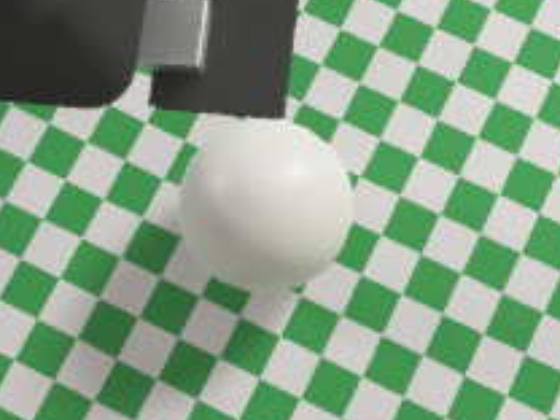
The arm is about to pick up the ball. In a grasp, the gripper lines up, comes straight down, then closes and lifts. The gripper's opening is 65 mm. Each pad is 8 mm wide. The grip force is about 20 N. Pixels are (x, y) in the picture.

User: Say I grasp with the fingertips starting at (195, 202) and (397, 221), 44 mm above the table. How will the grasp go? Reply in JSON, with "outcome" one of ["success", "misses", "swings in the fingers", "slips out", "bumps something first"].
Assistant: {"outcome": "bumps something first"}
